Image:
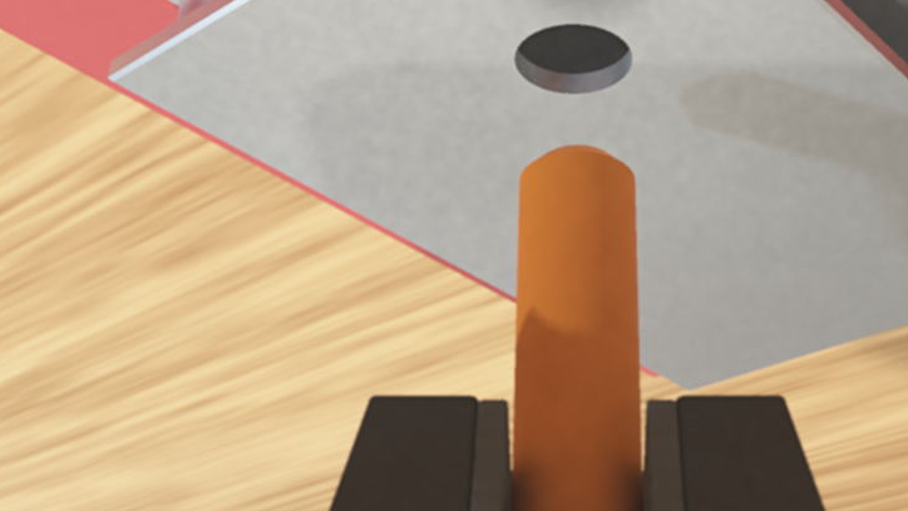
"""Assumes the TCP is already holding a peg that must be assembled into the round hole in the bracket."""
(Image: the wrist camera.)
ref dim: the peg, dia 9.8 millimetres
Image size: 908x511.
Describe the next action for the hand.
It's lined up and straight, so slide it straight in.
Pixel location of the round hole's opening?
(573, 60)
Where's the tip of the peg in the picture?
(577, 165)
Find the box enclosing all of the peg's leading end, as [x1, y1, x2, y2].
[539, 144, 615, 184]
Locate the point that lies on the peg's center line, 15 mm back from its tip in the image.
(577, 325)
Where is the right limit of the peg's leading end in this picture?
(615, 165)
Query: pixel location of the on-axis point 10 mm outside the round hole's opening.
(573, 155)
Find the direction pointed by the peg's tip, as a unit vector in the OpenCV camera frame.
[0.00, -0.85, 0.52]
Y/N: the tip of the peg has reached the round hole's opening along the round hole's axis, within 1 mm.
No
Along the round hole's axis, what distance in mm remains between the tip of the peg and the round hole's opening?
11.0 mm
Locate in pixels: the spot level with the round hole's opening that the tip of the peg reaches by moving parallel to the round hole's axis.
(577, 60)
